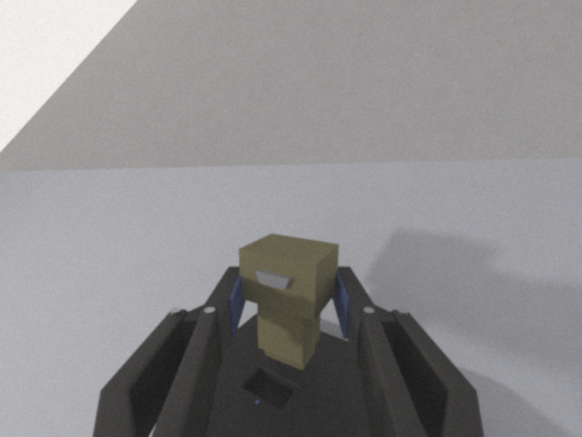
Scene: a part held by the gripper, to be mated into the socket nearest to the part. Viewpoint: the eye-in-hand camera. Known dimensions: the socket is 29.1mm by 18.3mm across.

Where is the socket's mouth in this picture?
(270, 386)
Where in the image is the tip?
(289, 354)
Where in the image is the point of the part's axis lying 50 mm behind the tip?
(290, 285)
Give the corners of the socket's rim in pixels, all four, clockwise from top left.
(260, 366), (297, 385), (281, 408), (242, 386)
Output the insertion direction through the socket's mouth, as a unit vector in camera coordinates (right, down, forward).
[-0.02, 0.97, 0.26]
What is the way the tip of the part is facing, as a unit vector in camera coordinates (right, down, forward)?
[0.00, 0.97, 0.23]
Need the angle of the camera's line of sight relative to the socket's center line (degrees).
43°
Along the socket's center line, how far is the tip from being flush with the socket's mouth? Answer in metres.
0.0116 m
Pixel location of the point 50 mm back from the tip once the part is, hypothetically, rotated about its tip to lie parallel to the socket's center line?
(291, 286)
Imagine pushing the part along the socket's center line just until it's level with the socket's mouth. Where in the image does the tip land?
(289, 369)
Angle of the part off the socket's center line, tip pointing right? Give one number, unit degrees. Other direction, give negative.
+1
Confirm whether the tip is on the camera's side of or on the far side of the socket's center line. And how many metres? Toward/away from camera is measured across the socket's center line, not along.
Far side, 0.0134 m
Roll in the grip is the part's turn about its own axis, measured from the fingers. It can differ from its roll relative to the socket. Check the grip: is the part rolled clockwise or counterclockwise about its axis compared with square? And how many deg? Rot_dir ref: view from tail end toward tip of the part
Clockwise, 28°
